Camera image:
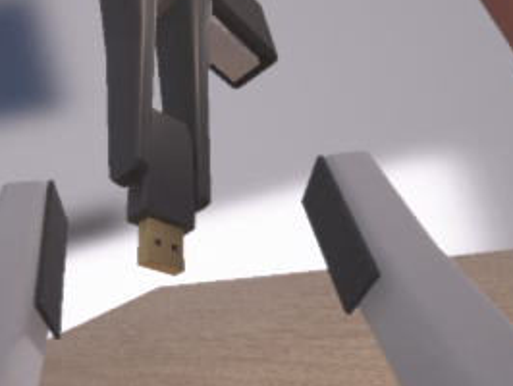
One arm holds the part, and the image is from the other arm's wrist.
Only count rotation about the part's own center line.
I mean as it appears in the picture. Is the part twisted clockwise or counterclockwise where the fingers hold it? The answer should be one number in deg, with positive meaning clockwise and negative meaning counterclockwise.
-9

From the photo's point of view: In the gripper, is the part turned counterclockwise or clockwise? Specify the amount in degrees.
Counterclockwise, 9°
